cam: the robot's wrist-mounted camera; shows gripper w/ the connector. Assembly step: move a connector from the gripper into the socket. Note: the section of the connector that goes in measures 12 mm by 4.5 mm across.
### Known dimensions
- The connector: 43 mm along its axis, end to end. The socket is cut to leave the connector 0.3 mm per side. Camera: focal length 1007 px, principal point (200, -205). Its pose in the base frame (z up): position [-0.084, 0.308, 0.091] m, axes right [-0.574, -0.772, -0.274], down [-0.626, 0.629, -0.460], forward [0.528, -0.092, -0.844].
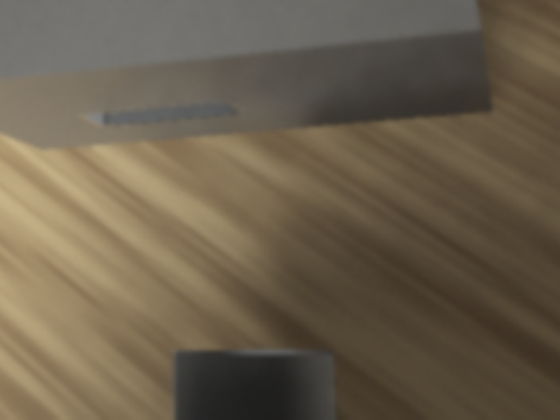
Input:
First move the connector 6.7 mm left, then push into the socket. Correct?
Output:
No. Tilt the connector's back end 2° right, pivoting on its leading end. Twist it 15° counterclockwise, as seen from its back end. Then make that move, and guide it straight in.
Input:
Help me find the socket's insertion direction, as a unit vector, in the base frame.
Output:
[0.82, -0.57, 0.00]
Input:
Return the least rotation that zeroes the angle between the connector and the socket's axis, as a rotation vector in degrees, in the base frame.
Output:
[-1, -1, 2]
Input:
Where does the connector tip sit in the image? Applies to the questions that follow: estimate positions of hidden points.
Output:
(252, 350)
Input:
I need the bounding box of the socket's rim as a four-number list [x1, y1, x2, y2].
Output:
[81, 101, 241, 126]
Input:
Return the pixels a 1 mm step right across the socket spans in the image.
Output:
11.8
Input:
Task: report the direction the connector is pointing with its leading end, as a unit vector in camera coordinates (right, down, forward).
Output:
[0.01, -0.86, 0.50]
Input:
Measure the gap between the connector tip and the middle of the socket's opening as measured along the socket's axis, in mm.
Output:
17.8
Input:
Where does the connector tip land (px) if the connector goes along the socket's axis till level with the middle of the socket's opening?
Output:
(240, 110)
